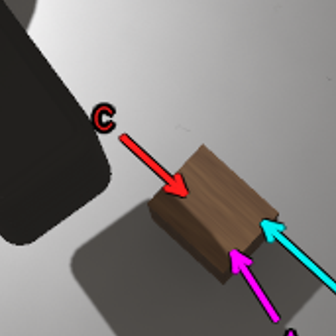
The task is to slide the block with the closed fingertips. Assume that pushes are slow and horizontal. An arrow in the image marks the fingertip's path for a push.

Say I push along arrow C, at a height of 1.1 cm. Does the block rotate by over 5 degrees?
No
